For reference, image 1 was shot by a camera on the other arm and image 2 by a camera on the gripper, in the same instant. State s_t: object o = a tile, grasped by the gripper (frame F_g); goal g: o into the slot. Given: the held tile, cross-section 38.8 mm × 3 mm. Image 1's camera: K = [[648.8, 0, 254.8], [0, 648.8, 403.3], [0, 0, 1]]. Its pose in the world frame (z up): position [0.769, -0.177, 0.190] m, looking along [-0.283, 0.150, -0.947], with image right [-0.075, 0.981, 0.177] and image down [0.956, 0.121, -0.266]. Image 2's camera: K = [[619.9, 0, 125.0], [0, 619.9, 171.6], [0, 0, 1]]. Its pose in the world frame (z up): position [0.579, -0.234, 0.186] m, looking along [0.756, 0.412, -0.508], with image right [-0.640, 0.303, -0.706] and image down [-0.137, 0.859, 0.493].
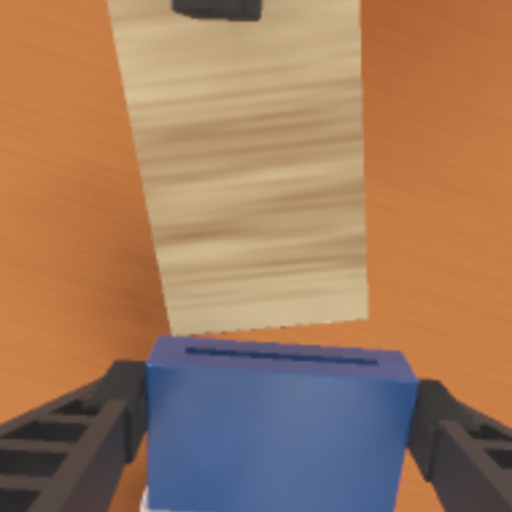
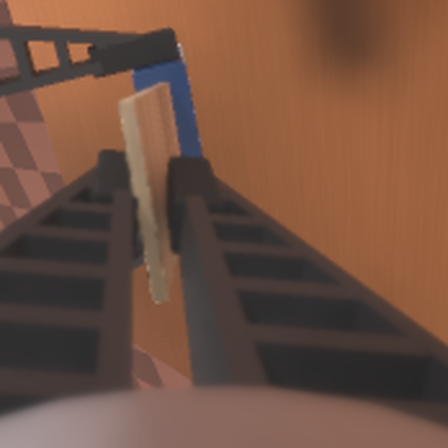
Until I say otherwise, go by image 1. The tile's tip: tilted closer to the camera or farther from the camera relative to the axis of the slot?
Farther

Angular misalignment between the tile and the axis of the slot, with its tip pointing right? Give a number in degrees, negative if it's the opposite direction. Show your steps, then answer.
Tip at (269, 325)
50 mm back along its center line: (237, 39)
If it were straight, that would be at (291, 38)
The difference has a component of 52.6 px left
At about 6.12 px/mm, that's 52.6 / 6.12 = 8.6 mm
Its tail end leans asin(8.6 / 50) = 10° that way, so its tip points right
=> 10

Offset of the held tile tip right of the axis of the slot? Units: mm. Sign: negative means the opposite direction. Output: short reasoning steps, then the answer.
Tip at (269, 325), slot at (282, 356)
Gap along the axis ≈ 6.4 mm
Pushed straight in, it lands at (266, 355)
Its miss has a component of 15.5 px left
Scale that way ≈ 4.92 px/mm
Offset = 15.5 / 4.92 = 3.2 mm
=> -3.2

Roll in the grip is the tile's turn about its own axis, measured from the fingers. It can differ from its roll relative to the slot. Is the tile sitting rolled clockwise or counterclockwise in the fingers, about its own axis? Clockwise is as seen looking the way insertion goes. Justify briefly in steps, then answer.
Across its tip, its midline runs from (173, 334) to (367, 316)
Square in the fingers, that would run from (179, 323) to (366, 327)
So it's rolled about 15° counterclockwise
=> Counterclockwise
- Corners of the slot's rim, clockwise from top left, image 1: (186, 347), (376, 359), (379, 365), (184, 353)
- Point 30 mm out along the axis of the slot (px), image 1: (295, 204)
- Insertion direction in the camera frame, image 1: [-0.07, 0.90, 0.42]
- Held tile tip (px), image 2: (173, 144)
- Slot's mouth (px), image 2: (174, 147)
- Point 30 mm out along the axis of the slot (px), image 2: (180, 179)
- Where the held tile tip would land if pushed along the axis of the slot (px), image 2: (172, 138)
